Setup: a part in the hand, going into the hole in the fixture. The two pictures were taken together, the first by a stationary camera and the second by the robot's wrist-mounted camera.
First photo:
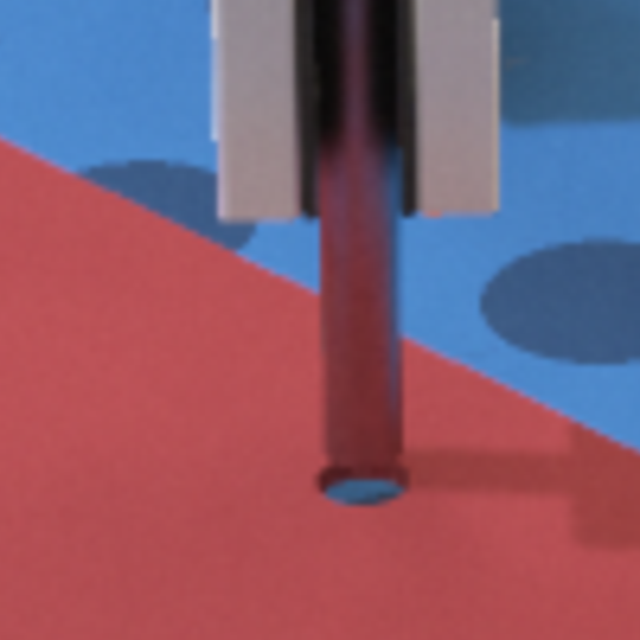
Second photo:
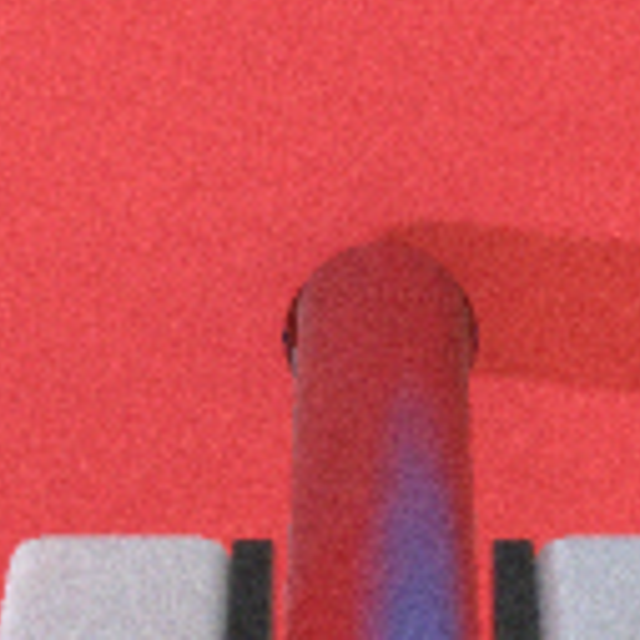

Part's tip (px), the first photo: (363, 446)
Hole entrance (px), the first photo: (364, 480)
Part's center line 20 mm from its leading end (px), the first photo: (359, 228)
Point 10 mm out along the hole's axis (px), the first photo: (361, 369)
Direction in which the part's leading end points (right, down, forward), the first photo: [-0.04, 0.86, 0.51]
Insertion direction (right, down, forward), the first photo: [-0.03, 0.88, 0.47]
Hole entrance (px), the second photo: (380, 338)
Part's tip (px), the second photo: (381, 316)
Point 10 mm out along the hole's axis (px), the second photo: (380, 491)
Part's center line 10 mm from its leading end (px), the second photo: (381, 481)
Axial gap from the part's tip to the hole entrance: 2 mm
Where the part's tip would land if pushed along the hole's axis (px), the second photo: (381, 290)
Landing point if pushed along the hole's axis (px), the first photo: (364, 467)
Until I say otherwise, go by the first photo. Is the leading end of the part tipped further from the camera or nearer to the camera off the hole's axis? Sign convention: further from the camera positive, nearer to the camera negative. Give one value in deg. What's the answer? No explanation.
2
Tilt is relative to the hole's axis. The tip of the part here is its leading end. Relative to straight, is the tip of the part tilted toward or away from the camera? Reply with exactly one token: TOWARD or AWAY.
AWAY
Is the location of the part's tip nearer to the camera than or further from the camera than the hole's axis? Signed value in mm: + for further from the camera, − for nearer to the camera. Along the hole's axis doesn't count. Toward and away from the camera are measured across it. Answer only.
2
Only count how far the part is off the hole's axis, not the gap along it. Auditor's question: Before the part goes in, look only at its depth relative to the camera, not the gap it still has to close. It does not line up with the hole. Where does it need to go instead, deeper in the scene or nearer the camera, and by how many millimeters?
Nearer the camera, 2 mm
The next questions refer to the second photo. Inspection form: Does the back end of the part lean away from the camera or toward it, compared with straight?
The back end leans 2° away from the camera.
